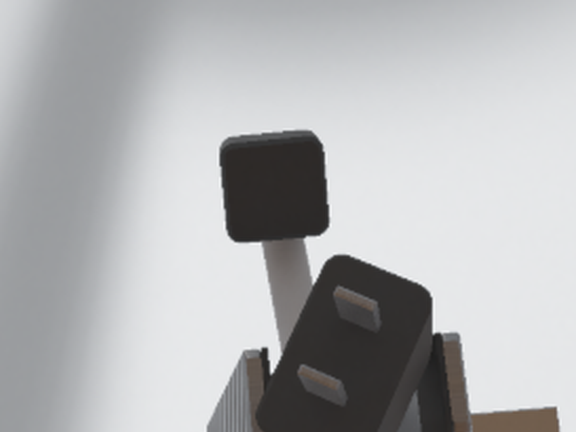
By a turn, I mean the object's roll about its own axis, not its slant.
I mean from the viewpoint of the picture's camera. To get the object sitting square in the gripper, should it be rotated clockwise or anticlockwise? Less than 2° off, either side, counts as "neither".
anticlockwise
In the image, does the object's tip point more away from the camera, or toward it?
toward
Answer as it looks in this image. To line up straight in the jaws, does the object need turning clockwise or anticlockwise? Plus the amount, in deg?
30° anticlockwise
